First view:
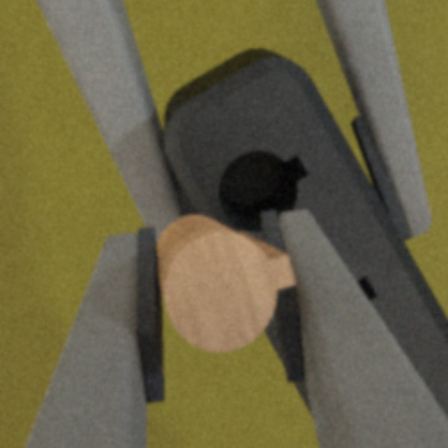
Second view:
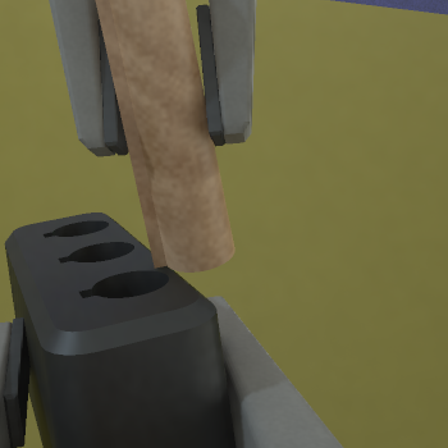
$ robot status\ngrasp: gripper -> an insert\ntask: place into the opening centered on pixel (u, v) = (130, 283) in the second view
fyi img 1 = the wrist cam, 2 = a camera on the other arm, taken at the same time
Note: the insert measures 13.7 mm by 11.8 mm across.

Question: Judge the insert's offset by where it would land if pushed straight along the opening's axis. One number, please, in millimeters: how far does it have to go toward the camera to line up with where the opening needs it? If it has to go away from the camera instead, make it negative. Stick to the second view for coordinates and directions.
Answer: +6.3 mm
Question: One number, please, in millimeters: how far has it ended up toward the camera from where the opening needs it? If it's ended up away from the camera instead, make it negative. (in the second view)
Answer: -6.3 mm
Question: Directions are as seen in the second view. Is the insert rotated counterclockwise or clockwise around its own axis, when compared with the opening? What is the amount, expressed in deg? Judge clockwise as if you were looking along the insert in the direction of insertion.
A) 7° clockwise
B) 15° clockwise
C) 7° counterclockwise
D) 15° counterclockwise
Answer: B
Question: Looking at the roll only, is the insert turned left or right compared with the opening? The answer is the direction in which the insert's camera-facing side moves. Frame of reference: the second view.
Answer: Left
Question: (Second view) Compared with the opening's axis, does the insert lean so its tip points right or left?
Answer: Right
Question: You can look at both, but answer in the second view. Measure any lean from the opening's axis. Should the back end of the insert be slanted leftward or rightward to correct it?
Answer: It should be slanted rightward.
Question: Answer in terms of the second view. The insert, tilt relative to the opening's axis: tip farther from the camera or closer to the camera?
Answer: Farther
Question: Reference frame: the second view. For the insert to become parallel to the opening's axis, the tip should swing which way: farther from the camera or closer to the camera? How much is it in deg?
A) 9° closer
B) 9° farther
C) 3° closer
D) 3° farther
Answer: A
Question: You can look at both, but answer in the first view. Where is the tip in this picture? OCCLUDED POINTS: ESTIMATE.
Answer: (194, 255)
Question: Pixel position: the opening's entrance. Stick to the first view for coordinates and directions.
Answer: (258, 191)
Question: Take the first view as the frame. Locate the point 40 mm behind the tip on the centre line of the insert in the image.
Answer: (214, 282)
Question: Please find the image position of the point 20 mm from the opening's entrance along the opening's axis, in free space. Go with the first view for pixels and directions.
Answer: (272, 220)
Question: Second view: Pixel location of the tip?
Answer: (199, 254)
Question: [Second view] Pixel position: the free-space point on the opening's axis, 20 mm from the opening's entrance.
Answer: (112, 158)
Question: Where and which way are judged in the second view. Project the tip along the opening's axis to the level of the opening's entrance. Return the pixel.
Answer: (200, 261)
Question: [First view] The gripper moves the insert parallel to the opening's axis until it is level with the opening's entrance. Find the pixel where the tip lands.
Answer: (194, 253)
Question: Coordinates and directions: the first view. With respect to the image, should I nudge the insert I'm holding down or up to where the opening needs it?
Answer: up
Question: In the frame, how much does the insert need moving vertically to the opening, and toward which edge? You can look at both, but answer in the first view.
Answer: 9.1 mm, toward the top edge
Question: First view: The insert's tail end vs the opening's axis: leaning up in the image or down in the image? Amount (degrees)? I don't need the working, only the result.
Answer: Up, 10°
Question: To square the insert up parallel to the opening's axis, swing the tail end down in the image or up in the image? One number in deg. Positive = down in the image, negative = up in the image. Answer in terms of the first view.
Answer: 10
